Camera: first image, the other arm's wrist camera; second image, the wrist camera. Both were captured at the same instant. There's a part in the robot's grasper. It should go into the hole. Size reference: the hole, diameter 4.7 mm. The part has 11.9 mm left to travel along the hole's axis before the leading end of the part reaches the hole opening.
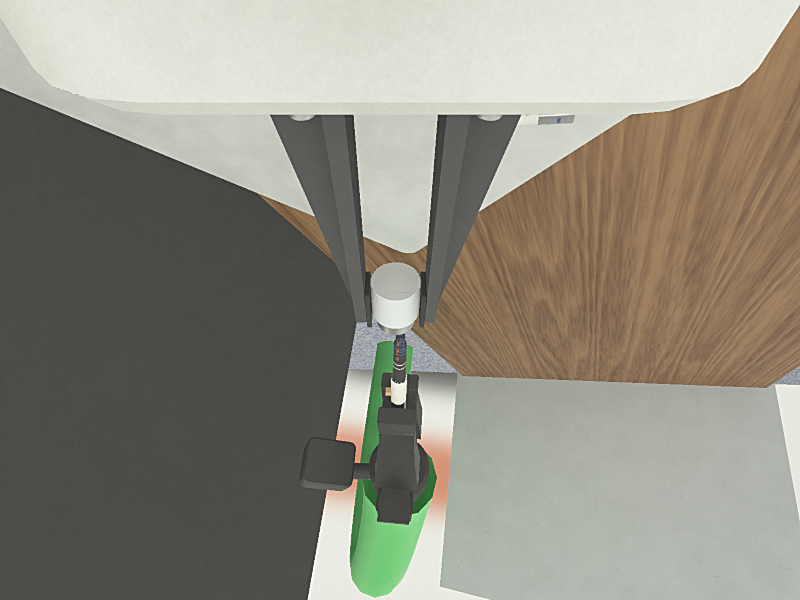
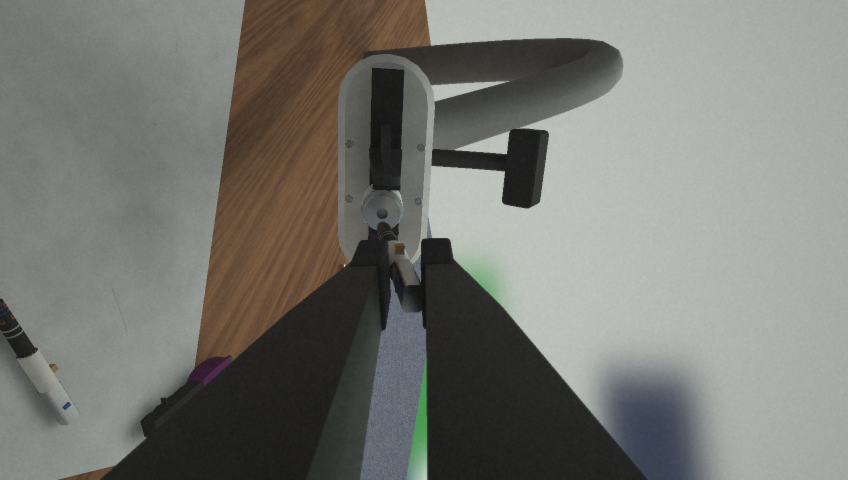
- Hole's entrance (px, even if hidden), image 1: (395, 318)
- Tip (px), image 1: (400, 335)
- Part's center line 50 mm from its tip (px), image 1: (398, 396)
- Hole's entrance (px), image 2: (382, 213)
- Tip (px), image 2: (382, 226)
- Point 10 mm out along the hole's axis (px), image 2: (382, 219)
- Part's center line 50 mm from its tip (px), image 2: (400, 269)
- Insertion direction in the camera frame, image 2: [-0.09, -0.31, 0.94]
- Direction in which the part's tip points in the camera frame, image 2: [-0.20, -0.30, 0.93]
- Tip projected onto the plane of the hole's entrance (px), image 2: (382, 218)
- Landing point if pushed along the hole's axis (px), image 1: (400, 319)
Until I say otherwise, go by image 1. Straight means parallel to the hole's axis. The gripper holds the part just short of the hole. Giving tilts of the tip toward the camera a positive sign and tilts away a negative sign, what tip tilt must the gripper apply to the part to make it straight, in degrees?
+6°
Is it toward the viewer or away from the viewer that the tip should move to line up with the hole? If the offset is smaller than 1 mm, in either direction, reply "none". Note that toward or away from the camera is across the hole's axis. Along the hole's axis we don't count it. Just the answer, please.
none
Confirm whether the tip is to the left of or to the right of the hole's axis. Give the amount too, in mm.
Right, 2.1 mm
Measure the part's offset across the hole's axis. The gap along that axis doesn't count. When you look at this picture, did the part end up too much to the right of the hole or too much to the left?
right
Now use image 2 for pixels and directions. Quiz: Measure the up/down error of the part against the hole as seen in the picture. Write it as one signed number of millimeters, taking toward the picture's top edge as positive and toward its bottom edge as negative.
-2.1 mm
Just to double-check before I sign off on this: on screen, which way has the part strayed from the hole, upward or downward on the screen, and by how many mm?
Downward, 2.1 mm
